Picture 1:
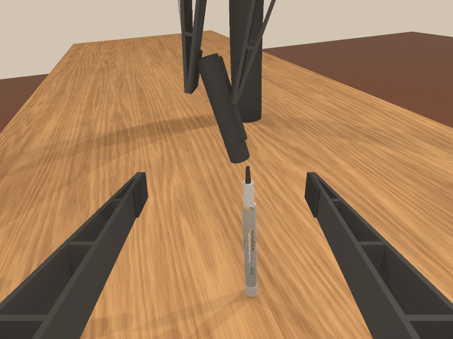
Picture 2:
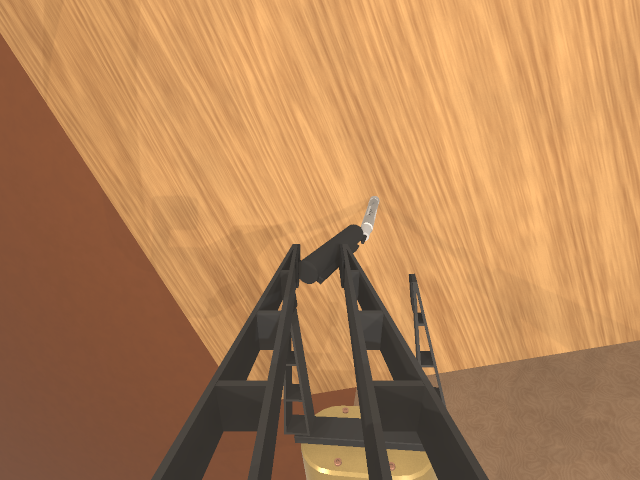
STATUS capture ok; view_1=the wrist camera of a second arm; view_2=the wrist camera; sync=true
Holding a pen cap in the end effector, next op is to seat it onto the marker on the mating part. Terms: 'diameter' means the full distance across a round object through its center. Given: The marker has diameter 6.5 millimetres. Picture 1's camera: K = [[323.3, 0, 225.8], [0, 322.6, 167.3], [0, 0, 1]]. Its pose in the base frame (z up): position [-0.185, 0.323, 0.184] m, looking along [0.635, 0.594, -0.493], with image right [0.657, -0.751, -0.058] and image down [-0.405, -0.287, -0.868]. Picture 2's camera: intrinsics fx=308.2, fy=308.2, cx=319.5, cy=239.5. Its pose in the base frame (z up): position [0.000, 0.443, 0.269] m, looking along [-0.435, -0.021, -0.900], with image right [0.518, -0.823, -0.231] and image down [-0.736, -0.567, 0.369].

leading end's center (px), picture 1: [240, 158]
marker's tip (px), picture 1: [247, 166]
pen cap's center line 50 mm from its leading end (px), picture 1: [210, 69]
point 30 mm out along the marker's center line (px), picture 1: [246, 113]
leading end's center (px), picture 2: [354, 233]
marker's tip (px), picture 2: [362, 242]
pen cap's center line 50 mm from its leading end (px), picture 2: [313, 267]
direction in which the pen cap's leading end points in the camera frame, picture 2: [0.47, -0.32, 0.82]
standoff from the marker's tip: 1 mm
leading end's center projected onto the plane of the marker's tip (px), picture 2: [355, 232]
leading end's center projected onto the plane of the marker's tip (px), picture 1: [240, 160]
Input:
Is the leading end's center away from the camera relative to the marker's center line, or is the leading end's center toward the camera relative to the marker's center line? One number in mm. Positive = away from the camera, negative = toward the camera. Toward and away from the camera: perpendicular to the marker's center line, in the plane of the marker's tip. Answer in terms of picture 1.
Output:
+7
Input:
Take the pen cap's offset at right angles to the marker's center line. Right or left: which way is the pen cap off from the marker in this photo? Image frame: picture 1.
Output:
It's off to the left.
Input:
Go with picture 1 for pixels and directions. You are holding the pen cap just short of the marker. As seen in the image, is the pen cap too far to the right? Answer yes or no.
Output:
No
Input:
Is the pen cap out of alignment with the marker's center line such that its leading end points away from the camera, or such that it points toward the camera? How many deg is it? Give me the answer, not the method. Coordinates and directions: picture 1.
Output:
toward, 3 deg
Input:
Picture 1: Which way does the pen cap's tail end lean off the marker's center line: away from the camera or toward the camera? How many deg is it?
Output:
away, 3 deg
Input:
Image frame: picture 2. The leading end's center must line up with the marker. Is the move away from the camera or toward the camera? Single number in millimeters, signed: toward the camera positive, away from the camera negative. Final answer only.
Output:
-5
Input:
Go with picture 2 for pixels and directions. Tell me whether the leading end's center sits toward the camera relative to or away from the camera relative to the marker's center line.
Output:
toward
